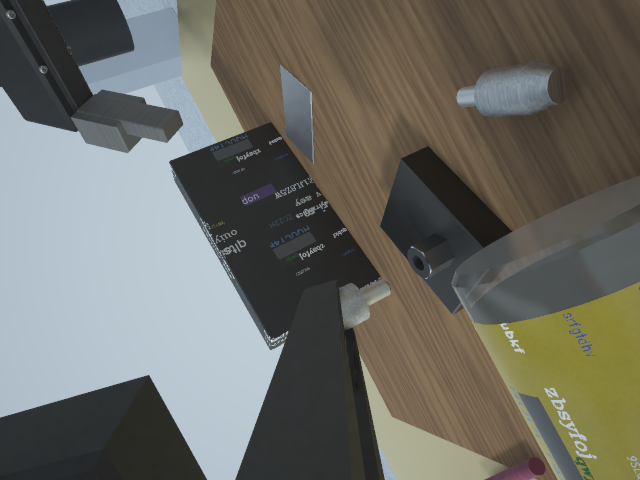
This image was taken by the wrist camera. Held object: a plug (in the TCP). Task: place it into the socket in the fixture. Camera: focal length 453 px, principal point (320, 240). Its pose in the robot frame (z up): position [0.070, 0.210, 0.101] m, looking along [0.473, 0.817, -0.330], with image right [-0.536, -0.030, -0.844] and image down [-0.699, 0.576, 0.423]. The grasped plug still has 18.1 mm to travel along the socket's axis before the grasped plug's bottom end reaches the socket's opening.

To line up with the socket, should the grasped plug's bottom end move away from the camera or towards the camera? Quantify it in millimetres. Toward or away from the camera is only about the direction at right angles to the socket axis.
Away, 8.1 mm
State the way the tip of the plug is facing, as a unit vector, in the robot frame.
[-0.03, 0.03, -1.00]
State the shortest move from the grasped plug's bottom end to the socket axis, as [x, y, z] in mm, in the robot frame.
[4.3, 7.0, 0.0]
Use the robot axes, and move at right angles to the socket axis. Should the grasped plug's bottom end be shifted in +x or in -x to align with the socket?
+x
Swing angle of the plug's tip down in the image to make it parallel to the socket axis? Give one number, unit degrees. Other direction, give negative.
-2.3
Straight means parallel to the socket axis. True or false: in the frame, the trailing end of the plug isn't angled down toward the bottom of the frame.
True
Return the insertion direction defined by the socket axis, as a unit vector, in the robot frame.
[0.00, 0.00, -1.00]
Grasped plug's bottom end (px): (387, 286)
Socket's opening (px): (418, 263)
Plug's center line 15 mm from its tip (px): (347, 306)
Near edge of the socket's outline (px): (421, 260)
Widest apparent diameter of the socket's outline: 17 px
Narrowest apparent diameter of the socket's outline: 8 px
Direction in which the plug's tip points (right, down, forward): [0.86, -0.38, 0.34]
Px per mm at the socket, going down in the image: 2.9
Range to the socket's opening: 16.1 cm
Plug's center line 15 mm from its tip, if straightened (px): (348, 308)
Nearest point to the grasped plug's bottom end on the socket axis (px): (376, 286)
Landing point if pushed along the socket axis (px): (431, 261)
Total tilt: 2.4 degrees
